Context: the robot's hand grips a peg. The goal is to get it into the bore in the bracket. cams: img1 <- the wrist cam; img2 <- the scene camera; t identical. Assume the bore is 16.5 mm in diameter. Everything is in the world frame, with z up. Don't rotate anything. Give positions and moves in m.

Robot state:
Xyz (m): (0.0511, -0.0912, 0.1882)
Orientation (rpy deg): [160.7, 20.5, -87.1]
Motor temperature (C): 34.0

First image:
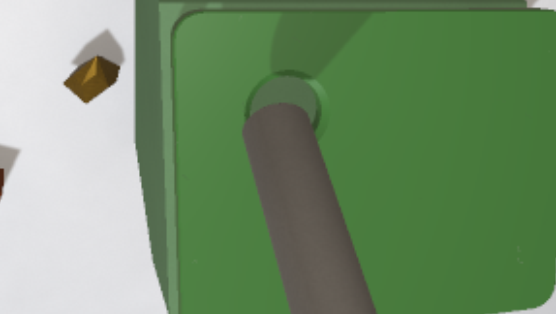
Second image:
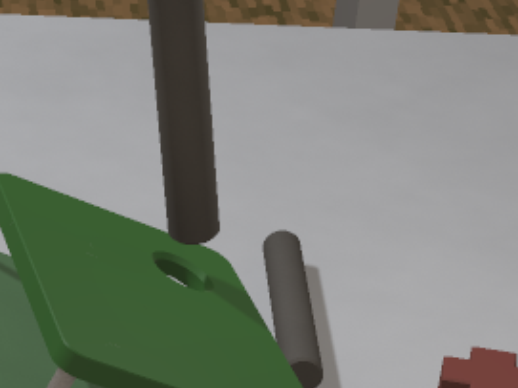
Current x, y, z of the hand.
(0.0511, -0.0912, 0.1882)
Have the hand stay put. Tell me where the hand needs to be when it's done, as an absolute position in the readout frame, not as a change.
(0.0511, -0.0912, 0.1882)
